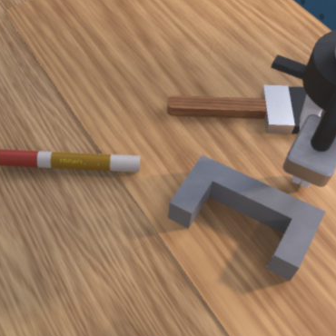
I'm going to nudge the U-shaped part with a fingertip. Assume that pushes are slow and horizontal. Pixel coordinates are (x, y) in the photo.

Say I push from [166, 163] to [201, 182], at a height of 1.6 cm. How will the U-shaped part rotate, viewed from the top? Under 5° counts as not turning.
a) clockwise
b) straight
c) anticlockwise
b
